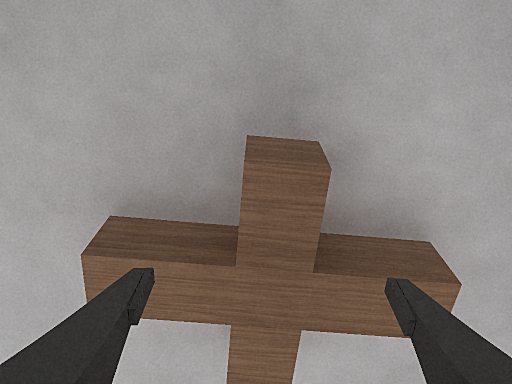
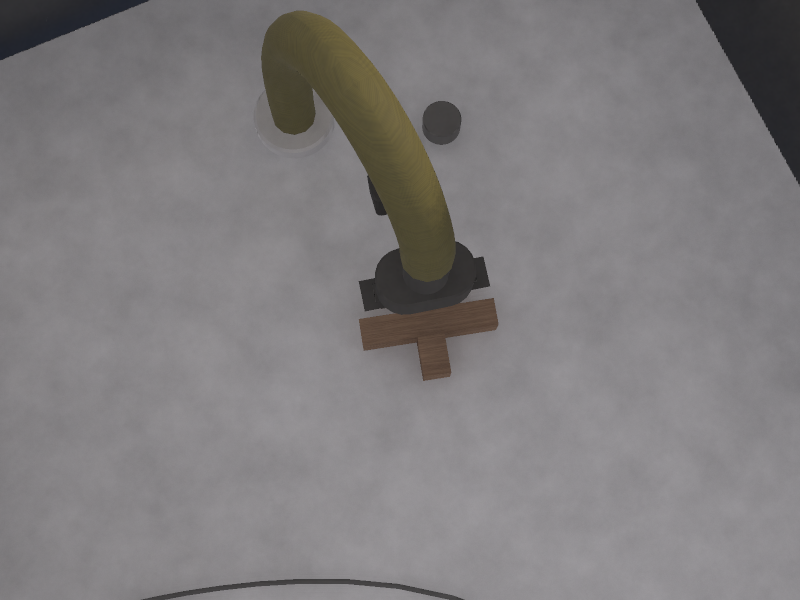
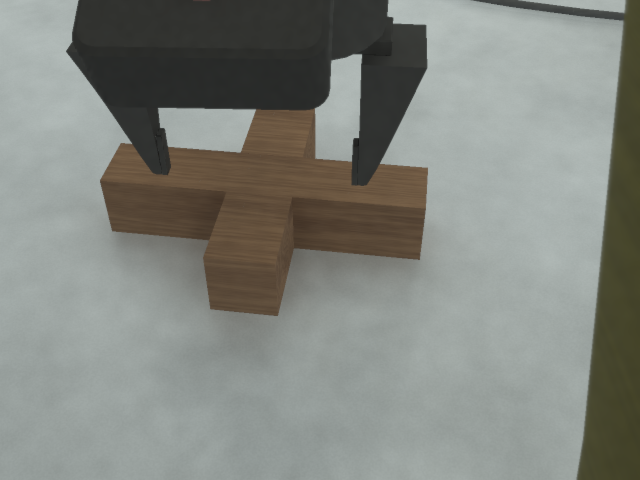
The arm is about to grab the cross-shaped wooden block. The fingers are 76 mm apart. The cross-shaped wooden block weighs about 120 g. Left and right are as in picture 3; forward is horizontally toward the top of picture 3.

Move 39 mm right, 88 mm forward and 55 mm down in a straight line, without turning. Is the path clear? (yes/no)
no
